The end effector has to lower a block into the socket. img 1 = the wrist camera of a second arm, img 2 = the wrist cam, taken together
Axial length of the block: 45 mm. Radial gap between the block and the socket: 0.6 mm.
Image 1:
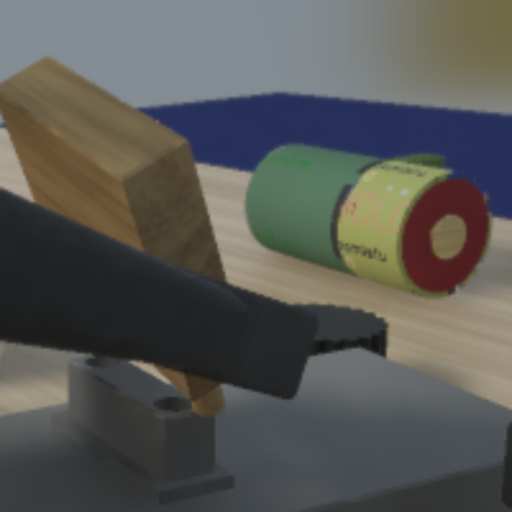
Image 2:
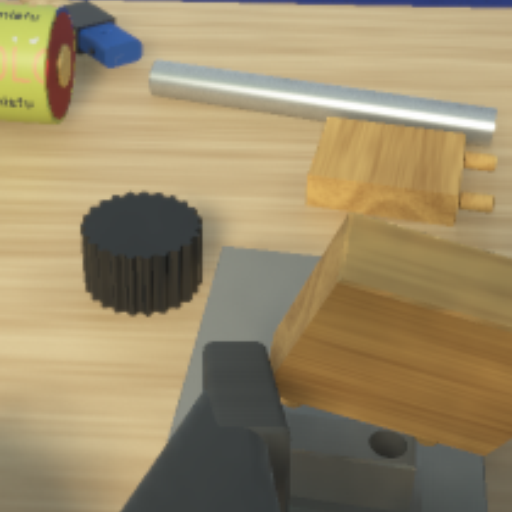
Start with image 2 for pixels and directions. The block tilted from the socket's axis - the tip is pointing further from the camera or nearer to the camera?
Further
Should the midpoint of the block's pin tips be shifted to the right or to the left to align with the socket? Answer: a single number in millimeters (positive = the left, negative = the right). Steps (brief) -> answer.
Tip at [358, 413], socket at [317, 434]
Gap along the axis ≈ 3.4 mm
Pushed straight in, it lands at [356, 430]
Its miss has a component of 37.7 px to the right
Scale that way ≈ 6.89 px/mm
Offset = 37.7 / 6.89 = 5.5 mm
Answer: 5.5
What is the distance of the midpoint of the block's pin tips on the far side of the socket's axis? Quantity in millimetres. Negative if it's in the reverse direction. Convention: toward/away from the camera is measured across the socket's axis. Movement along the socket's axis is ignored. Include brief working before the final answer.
Image 2: tip at [358, 413], socket at [317, 434]
Image 1: tip at [167, 368], socket at [136, 381]
Let g be the gap along the axis, d the offset away from image 2's camera, and s the offset to the right in image 2
s ≈ 5.5 mm
In image 2 it looks 3.7 mm out along the axis: 0.71 g + 0.71 d - 0.02 s = 3.7
In image 1 it looks 4.4 mm across the axis (right is positive): 0.87 d + 0.49 s = 4.4
Solving: g = 3.4 mm, d = 2.0 mm
Answer: 2.0
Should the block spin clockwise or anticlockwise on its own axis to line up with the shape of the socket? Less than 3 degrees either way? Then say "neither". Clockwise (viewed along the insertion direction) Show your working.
Across its tip, its midline runs from [277, 390] to [439, 436]
Matched to the socket, that would run from [276, 390] to [439, 436]
So it's rolled about 0°
Answer: neither
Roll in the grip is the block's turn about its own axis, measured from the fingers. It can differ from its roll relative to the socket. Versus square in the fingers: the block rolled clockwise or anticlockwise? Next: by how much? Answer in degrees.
Clockwise, 14 degrees
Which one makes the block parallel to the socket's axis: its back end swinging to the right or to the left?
Left
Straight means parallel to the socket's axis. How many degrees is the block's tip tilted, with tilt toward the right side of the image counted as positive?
-14°
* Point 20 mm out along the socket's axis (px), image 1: [136, 249]
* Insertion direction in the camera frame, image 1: [0.04, 0.97, 0.25]
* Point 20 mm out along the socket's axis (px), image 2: [328, 328]
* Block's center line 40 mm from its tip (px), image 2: [467, 303]
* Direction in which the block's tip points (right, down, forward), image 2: [-0.15, 0.47, 0.87]
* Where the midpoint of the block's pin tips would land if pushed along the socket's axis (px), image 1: [167, 391]
